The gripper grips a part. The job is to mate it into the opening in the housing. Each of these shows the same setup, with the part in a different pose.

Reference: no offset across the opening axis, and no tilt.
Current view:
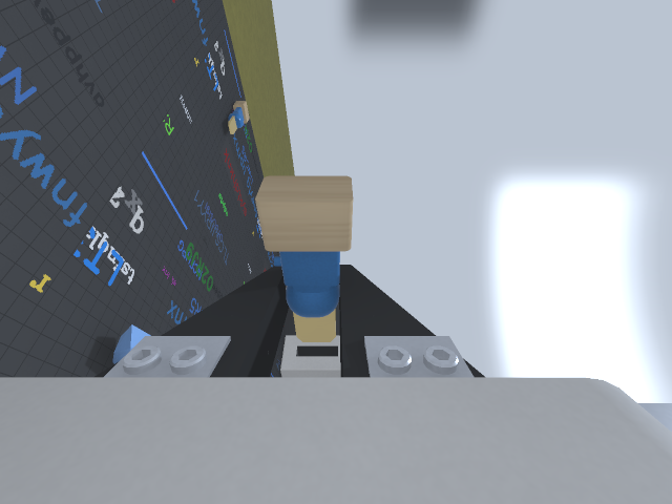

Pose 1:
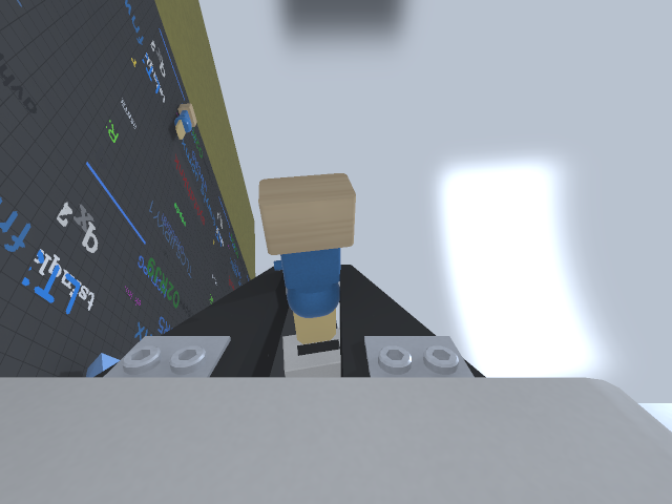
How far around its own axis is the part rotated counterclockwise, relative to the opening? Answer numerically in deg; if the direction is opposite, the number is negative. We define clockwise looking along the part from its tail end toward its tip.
0.0
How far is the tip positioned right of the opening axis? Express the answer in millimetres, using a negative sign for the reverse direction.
-0.6
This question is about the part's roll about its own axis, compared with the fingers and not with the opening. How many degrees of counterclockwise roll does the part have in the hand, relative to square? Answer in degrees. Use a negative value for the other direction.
10.1
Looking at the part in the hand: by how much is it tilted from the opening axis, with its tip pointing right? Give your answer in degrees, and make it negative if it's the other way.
0.0
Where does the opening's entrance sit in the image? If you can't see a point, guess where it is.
x=318, y=347
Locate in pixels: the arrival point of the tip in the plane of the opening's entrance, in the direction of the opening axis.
x=317, y=347

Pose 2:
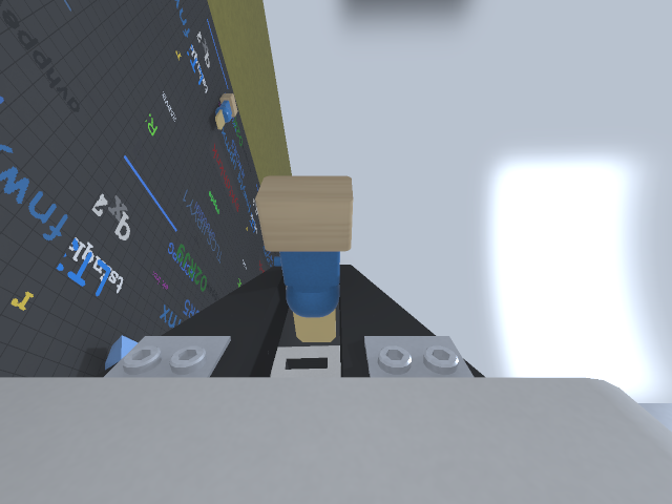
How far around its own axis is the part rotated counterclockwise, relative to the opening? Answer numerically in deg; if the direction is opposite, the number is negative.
-1.3
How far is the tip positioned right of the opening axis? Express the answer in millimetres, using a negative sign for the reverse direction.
5.4
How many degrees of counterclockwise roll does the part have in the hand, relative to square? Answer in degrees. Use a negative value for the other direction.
0.0
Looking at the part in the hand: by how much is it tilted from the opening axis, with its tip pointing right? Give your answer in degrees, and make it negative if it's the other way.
-1.4
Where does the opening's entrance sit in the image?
x=306, y=363
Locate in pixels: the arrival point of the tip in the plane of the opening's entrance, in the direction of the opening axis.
x=318, y=353

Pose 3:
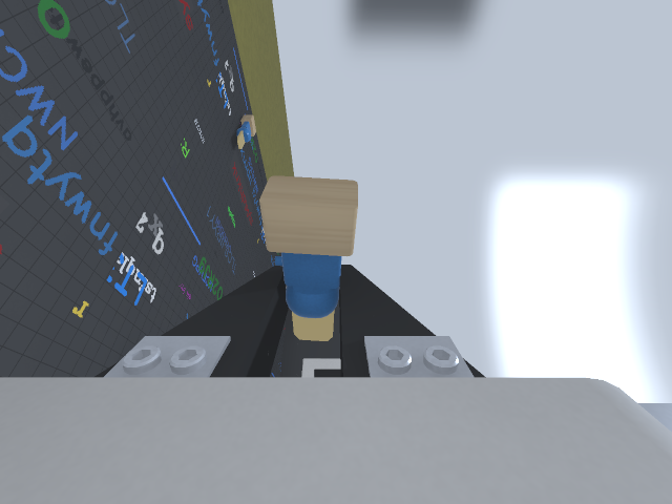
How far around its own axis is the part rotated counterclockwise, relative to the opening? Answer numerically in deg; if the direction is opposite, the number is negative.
-2.6
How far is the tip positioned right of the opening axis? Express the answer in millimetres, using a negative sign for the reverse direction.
-7.6
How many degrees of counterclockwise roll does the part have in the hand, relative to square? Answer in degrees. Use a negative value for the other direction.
-2.6
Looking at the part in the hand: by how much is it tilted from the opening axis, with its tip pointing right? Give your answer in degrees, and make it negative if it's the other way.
-1.6
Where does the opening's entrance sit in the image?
x=332, y=373
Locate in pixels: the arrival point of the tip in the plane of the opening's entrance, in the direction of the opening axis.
x=316, y=375

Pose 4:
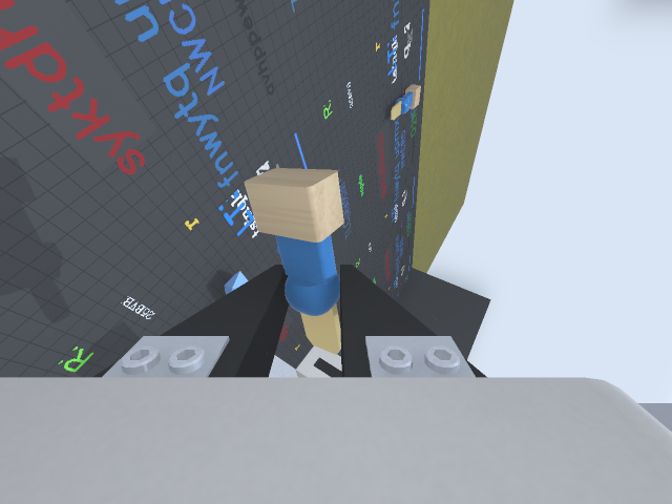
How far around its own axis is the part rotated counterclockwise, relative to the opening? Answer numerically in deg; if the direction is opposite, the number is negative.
3.1
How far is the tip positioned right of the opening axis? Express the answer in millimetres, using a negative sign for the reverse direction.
-1.1
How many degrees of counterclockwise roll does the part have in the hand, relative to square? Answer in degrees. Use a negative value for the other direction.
-32.0
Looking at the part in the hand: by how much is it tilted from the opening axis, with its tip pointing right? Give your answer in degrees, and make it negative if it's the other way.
2.6
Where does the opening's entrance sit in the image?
x=331, y=371
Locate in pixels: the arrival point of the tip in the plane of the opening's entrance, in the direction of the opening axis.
x=329, y=374

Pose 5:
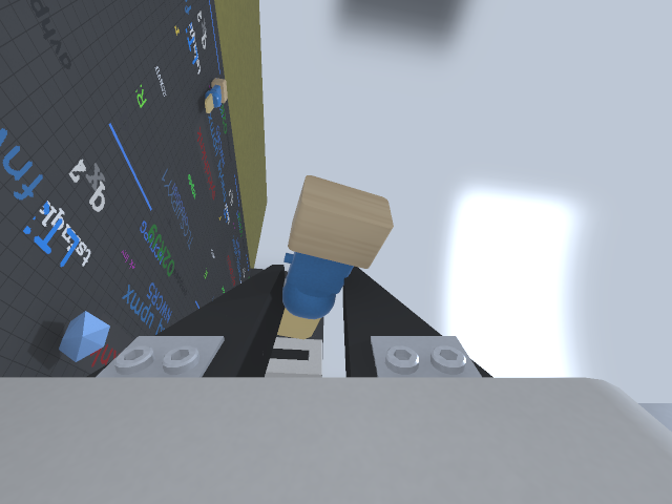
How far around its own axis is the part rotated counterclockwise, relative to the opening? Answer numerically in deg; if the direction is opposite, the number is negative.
-1.7
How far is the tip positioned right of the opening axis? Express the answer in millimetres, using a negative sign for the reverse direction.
0.2
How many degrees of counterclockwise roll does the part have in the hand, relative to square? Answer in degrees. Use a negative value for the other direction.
-0.6
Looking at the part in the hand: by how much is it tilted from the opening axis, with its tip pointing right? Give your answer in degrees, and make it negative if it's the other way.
-9.8
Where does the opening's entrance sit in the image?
x=288, y=354
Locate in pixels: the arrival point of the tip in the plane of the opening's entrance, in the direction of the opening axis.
x=289, y=350

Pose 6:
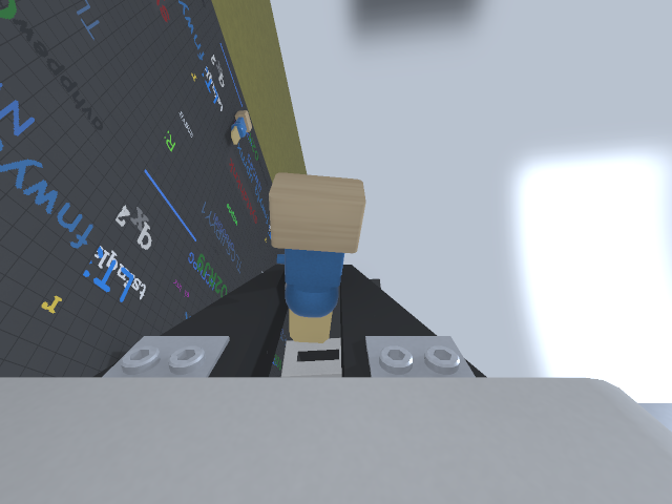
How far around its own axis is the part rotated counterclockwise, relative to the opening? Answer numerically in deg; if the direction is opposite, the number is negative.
0.0
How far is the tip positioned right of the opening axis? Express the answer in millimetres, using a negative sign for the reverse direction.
-2.0
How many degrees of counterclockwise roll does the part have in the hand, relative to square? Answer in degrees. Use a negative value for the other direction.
0.0
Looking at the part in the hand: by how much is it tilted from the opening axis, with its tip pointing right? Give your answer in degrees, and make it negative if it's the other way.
-10.8
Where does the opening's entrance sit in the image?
x=318, y=355
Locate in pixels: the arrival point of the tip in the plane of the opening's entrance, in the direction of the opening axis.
x=311, y=351

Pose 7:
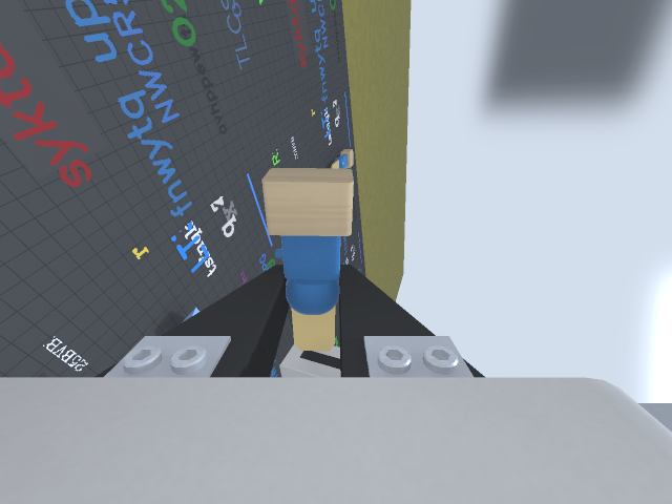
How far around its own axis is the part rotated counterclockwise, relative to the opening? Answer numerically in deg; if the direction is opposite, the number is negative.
21.3
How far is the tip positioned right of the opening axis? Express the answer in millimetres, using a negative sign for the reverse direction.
-2.3
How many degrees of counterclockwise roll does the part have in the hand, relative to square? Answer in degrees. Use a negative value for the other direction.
-0.3
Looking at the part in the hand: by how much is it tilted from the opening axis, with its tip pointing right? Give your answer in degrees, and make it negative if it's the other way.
-3.3
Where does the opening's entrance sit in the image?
x=322, y=358
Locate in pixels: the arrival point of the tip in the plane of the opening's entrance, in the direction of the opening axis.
x=315, y=356
